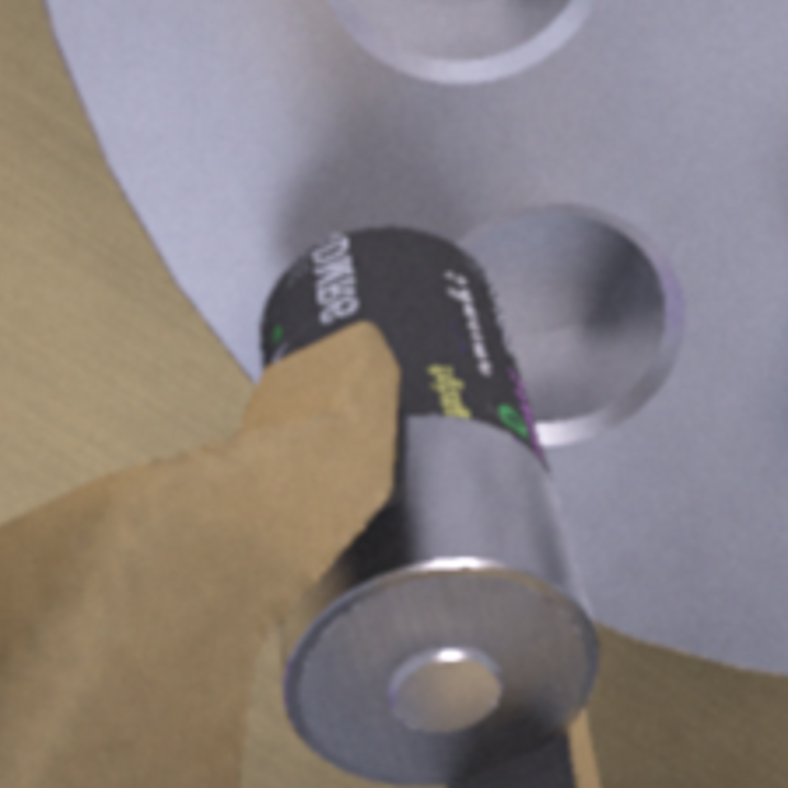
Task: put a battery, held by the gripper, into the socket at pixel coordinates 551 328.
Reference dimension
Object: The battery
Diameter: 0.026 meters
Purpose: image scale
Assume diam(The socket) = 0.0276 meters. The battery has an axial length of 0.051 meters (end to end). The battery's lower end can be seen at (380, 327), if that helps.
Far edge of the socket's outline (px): (566, 429)
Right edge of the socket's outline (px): (668, 307)
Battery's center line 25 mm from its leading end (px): (407, 480)
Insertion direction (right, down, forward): [-0.06, -0.41, 0.91]
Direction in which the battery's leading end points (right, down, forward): [-0.13, -0.54, 0.83]
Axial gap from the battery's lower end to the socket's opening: 11.0 mm
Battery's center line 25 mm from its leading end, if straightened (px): (387, 448)
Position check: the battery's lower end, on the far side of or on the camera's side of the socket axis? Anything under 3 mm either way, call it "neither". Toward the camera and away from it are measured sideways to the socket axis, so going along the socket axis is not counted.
Camera's side
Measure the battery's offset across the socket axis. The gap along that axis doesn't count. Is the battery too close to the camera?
Yes.
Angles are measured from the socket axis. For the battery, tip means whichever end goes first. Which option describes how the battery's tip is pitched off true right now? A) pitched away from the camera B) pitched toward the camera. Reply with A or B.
B
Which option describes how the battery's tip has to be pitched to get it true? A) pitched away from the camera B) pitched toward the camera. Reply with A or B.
A
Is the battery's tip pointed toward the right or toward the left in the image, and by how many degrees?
Toward the left, 3°
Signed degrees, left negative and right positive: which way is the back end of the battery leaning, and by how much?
+3°
